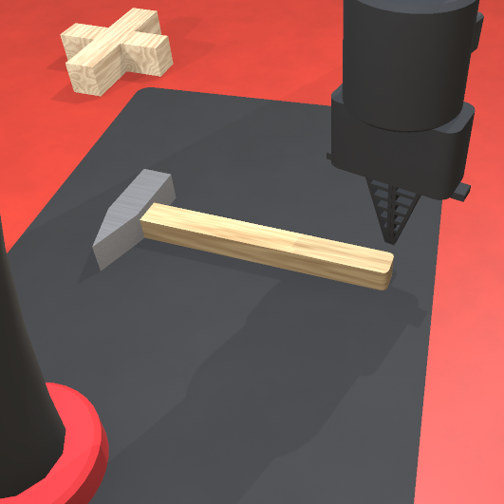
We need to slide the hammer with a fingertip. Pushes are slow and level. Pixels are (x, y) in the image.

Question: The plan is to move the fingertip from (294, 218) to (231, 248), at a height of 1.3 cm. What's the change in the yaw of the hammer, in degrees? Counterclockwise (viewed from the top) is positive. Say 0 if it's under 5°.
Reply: -18

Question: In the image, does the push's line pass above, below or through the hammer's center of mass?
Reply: Below it

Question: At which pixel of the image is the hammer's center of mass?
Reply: (151, 215)

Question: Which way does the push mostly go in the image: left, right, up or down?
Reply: left
